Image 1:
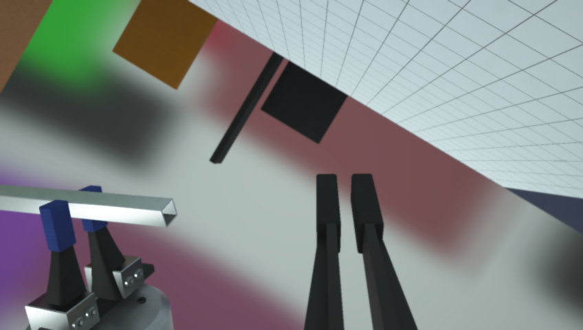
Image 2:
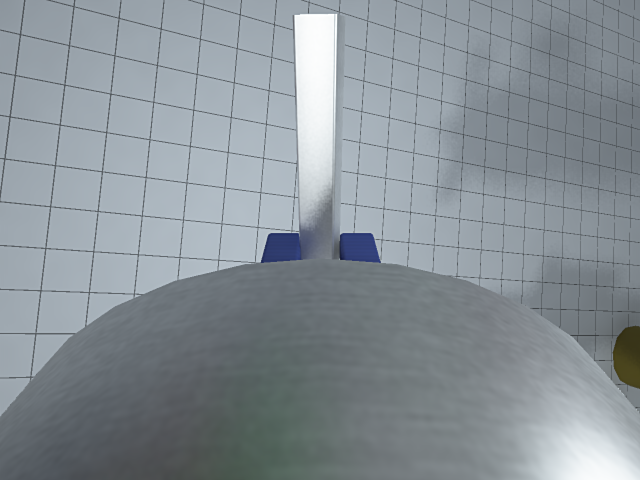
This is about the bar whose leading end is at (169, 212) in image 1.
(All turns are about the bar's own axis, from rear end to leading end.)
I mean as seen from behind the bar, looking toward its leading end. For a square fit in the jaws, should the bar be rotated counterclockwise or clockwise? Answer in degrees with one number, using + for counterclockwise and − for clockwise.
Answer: 14
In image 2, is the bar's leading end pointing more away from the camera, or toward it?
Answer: away
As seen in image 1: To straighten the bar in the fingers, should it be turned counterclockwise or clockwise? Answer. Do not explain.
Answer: clockwise
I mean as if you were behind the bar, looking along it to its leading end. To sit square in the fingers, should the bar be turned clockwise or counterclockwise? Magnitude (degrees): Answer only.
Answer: counterclockwise, 14°
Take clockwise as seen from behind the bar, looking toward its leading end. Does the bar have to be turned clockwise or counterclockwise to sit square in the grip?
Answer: counterclockwise
